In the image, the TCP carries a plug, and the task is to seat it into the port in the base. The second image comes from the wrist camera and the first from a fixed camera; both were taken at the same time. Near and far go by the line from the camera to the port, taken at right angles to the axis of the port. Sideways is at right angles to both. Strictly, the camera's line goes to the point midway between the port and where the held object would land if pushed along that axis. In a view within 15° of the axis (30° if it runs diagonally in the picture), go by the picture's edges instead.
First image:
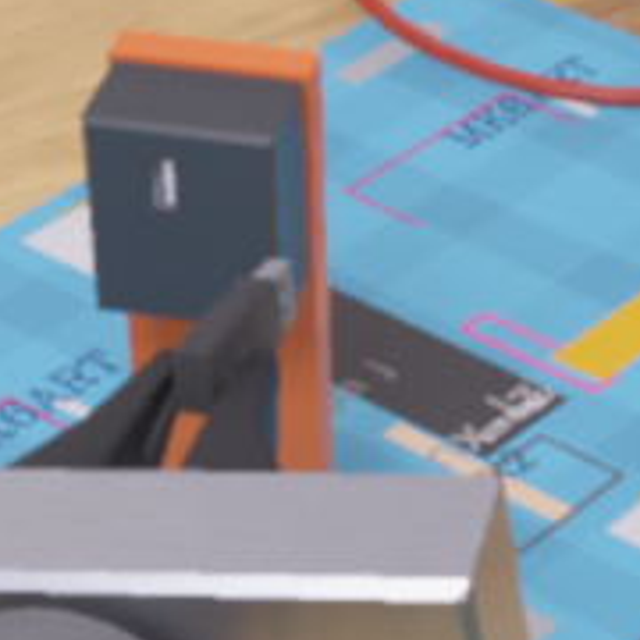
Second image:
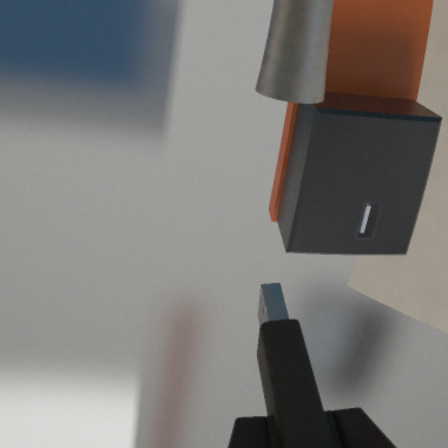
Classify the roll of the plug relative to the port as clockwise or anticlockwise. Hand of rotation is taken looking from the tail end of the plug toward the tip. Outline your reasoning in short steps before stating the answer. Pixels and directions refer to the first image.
Across its tip, its midline runs from [272, 287] to [293, 288]
Matched to the port, that would run from [272, 285] to [293, 289]
So it's rolled about 8° anticlockwise
Answer: anticlockwise

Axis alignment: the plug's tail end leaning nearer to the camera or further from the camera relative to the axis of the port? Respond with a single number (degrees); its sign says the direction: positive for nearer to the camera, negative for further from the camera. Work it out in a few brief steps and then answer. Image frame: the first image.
If it were straight, the plug would be seen about 37° from end-on
It's seen about 30° from end-on
Its tail end leans 37 - 30 = 7° nearer to the camera, so its tip points further from the camera
Answer: 7

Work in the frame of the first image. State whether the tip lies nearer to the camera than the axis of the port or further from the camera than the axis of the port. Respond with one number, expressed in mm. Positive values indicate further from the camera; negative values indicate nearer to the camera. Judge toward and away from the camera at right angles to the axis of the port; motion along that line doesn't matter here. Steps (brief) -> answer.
The first image: tip at [282, 287], port at [163, 184]
The second image: tip at [268, 299], port at [368, 220]
Let g be the gap along the axis, d the offset away from the first image's camera, and s the offset to the right in the first image
s ≈ 30.7 mm
In the first image it looks 6.4 mm out along the axis: 0.59 g + 0.81 d - 0.03 s = 6.4
In the second image it looks 4.0 mm out along the axis: 0.56 g - 0.34 d - 0.76 s = 4.0
Solving: g = 37.6 mm, d = -18.4 mm
Answer: -18.4

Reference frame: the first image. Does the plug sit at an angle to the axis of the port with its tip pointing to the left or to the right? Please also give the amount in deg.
right, 9 degrees

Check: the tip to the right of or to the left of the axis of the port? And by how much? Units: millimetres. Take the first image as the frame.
right, 30.7 mm

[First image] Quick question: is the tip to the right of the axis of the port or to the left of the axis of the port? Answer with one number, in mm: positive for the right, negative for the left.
30.7
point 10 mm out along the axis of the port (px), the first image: [150, 209]
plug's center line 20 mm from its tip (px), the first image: [247, 325]
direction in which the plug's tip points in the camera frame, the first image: [0.26, -0.45, 0.86]
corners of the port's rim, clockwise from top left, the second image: [366, 203], [380, 203], [371, 237], [357, 237]
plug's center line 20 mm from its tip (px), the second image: [283, 366]
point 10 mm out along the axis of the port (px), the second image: [378, 235]
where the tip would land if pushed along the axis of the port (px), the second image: [254, 225]
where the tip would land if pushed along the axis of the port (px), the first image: [329, 189]

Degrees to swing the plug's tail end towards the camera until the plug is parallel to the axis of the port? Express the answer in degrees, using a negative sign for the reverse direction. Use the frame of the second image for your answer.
12

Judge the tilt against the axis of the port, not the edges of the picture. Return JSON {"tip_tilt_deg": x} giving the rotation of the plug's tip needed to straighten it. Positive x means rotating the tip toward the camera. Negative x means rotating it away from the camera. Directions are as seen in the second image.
{"tip_tilt_deg": -12}
